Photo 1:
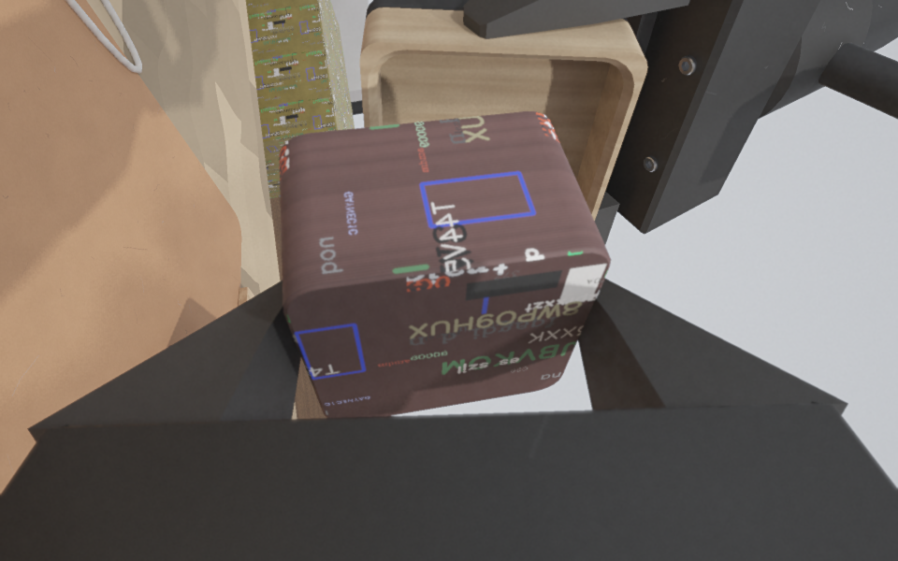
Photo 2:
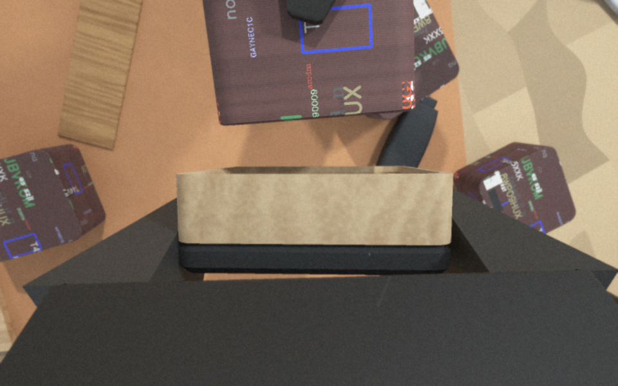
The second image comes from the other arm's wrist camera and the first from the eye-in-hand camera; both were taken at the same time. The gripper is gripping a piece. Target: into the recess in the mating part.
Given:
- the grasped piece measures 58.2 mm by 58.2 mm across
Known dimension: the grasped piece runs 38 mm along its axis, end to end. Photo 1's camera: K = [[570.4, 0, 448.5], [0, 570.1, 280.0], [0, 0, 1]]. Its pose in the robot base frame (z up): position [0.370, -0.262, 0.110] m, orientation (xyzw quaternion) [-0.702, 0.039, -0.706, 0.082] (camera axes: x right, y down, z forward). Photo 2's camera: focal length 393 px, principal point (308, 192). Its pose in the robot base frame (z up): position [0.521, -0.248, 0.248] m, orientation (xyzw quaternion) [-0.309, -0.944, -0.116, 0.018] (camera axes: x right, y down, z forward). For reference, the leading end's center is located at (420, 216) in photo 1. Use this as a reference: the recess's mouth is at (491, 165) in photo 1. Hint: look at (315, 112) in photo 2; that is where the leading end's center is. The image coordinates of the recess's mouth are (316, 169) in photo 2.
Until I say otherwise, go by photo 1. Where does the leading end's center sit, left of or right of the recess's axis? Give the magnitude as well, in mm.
19 mm left
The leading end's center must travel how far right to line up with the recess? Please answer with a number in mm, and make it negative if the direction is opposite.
19
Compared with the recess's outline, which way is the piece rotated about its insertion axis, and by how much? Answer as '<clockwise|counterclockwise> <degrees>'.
counterclockwise 2
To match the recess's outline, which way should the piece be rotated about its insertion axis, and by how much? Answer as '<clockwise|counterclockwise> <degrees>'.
clockwise 2
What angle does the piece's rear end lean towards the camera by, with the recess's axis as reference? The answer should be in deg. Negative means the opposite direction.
-5
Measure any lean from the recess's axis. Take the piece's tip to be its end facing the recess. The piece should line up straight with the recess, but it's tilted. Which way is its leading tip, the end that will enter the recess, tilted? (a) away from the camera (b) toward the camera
b
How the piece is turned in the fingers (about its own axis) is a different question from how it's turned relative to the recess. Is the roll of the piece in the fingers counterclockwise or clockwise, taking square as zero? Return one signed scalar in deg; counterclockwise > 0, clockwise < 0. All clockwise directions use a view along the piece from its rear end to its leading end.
-1
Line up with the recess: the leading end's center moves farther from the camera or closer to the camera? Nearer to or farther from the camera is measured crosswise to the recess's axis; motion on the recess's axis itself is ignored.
Farther
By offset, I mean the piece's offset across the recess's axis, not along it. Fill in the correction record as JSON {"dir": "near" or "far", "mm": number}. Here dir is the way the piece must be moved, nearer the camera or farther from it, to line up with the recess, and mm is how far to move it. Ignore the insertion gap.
{"dir": "far", "mm": 1}
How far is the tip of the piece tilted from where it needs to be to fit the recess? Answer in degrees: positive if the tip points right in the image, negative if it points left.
-9°
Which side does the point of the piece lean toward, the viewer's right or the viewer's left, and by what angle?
The viewer's left, 9°
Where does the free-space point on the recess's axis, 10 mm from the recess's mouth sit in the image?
(494, 190)
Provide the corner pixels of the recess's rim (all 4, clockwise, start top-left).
(374, 56), (633, 67), (575, 243), (383, 239)
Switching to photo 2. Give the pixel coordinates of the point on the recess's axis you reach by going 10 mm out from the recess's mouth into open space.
(316, 136)
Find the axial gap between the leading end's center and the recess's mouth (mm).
19
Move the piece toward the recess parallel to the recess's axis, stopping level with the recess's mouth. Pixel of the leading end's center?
(315, 167)
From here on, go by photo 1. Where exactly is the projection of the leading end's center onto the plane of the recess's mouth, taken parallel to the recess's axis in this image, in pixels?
(421, 165)
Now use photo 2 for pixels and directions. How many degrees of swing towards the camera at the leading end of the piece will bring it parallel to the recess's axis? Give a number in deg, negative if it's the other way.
9
